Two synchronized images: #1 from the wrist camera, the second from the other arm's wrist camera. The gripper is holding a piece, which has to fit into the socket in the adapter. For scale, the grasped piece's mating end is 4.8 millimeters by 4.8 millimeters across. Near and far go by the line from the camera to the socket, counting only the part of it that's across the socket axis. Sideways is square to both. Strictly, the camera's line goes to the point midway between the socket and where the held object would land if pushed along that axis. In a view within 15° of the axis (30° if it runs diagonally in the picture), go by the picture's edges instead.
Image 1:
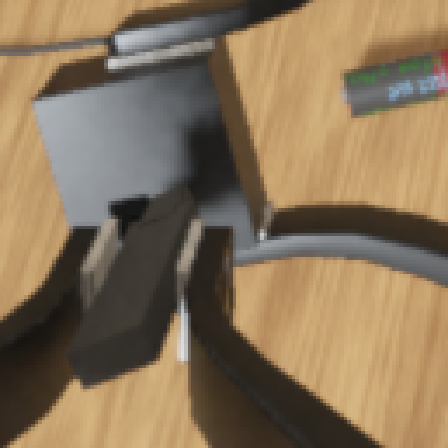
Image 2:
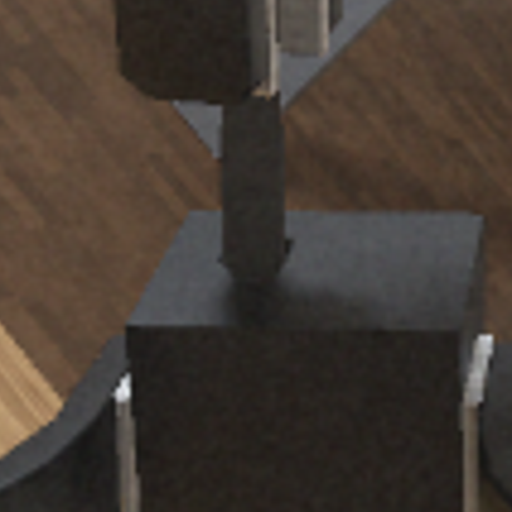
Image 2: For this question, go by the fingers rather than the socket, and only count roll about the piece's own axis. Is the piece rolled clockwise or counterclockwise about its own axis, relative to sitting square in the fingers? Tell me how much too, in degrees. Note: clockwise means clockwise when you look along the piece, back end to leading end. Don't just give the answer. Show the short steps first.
Across its leading end, its midline runs from x=235, y=273 to x=274, y=272
Square in the fingers, that would run from x=237, y=270 to x=273, y=276
So it's rolled about 23° counterclockwise
Answer: counterclockwise, 23 deg

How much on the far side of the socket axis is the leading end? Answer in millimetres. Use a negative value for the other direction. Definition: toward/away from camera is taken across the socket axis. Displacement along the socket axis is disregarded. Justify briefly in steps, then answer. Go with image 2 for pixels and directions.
Image 2: leading end at x=255, y=273, socket at x=256, y=249
Image 1: leading end at x=178, y=203, socket at x=133, y=218
Let g be the gap along the axis, d the offset away from image 2's camera, and s the offset to the right in image 2
s ≈ -0.2 mm
In image 2 it looks -1.8 mm out along the axis: 0.92 g + 0.4 d = -1.8
In image 1 it looks 4.3 mm across the axis (right is positive): -0.66 d - 0.75 s = 4.3
Solving: g = 0.8 mm, d = -6.3 mm
Answer: -6.3

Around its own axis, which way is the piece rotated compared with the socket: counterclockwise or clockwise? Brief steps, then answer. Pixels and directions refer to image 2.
Across its leading end, its midline runs from x=235, y=273 to x=274, y=272
Matched to the socket, that would run from x=235, y=272 to x=274, y=274
So it's rolled about 10° counterclockwise
Answer: counterclockwise

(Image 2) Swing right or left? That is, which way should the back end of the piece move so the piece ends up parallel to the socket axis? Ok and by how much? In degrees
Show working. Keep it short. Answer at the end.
Leading end at x=255, y=273
10 mm back along its center line: x=252, y=154
If it were straight, that would be at x=248, y=154
The difference has a component of 4.3 px right
At about 13.33 px/mm, that's 4.3 / 13.33 = 0.3 mm
Its back end leans asin(0.3 / 10) = 2° that way, so its leading end points left
Answer: left, 2 deg
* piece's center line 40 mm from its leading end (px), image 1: x=120, y=339
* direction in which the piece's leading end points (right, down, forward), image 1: [0.03, -0.21, 0.98]
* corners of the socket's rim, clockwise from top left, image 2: x=229, y=236, x=295, y=237, x=284, y=263, x=216, y=262
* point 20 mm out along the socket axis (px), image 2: x=243, y=14
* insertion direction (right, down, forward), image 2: [0.00, 0.94, 0.34]
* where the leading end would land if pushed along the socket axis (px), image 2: x=255, y=281
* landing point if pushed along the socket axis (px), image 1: x=179, y=200
